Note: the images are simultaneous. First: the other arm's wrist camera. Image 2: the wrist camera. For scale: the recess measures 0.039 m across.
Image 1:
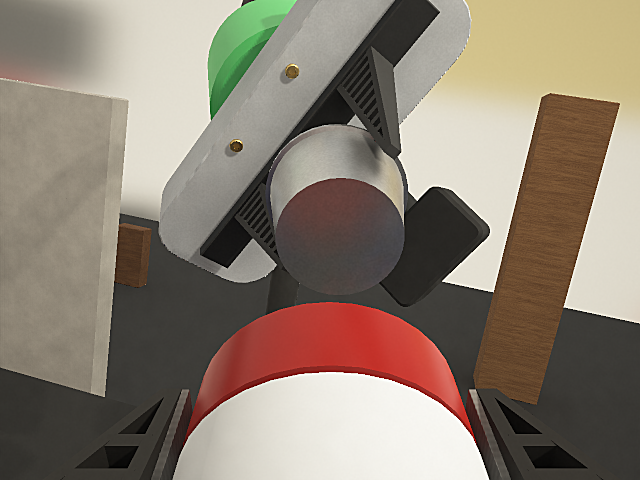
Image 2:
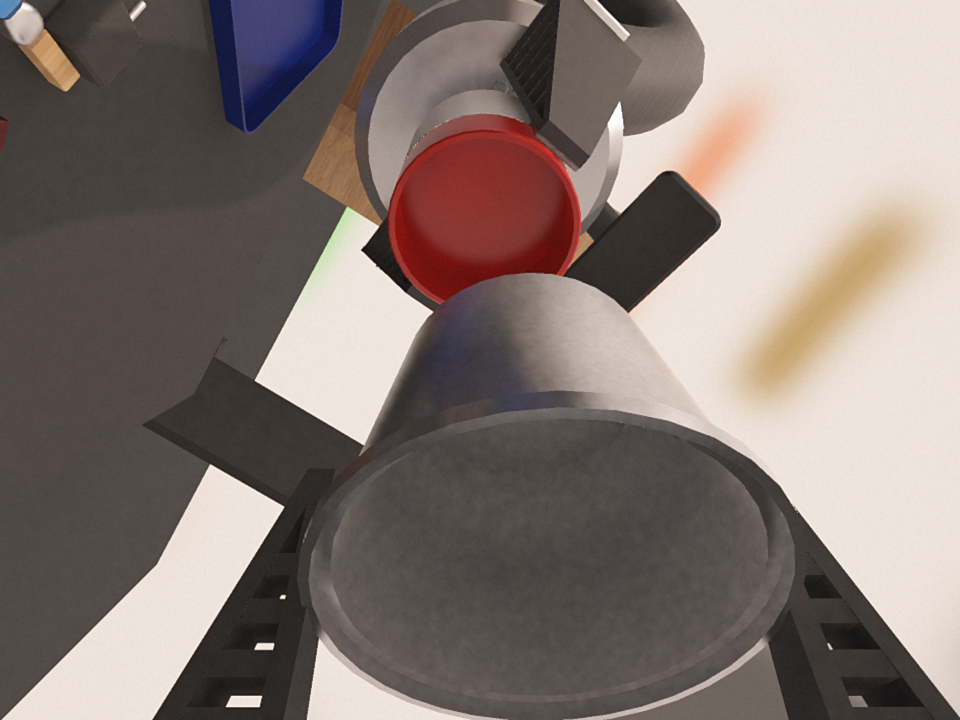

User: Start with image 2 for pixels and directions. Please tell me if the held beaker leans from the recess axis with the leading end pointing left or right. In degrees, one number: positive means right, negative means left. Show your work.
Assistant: Leading end at (526, 383)
30 mm back along its center line: (544, 564)
If it were straight, that would be at (545, 565)
The difference has a component of 0.9 px left
At about 10.26 px/mm, that's 0.9 / 10.26 = 0.1 mm
Its rear end leans asin(0.1 / 30) = 0° that way
Answer: 0

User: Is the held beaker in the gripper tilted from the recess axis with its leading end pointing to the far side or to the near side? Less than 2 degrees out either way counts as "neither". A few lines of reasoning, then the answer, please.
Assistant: Leading end at (526, 383)
30 mm back along its center line: (544, 564)
If it were straight, that would be at (545, 565)
The difference has a component of 1.7 px to the near side
At about 6.49 px/mm, that's 1.7 / 6.49 = 0.3 mm
Its rear end leans asin(0.3 / 30) = 1° that way, so its leading end points to the far side
Answer: neither

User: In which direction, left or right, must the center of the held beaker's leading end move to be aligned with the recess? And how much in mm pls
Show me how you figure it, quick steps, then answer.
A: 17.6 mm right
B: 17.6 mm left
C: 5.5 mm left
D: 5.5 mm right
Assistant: Leading end at (526, 383), recess at (484, 230)
Gap along the axis ≈ 56.8 mm
Pushed straight in, it lands at (509, 228)
Its miss has a component of 25.5 px right
Scale that way ≈ 4.6 px/mm
Offset = 25.5 / 4.6 = 5.5 mm
Answer: C
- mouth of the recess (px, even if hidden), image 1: (328, 408)
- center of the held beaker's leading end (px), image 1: (339, 239)
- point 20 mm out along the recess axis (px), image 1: (326, 336)
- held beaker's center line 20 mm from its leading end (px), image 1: (337, 211)
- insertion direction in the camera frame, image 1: [0.00, 0.43, -0.90]
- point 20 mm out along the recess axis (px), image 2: (484, 271)
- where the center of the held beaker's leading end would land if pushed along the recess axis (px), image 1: (352, 390)

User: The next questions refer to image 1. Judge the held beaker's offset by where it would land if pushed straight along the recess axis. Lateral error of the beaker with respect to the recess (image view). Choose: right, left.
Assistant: Right

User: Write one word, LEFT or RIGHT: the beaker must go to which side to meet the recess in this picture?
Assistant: LEFT

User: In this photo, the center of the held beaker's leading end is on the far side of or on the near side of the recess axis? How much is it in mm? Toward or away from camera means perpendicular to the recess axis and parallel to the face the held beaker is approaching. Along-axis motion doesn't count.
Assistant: 3.8 mm to the near side

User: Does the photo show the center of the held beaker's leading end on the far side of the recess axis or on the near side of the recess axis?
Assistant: near side
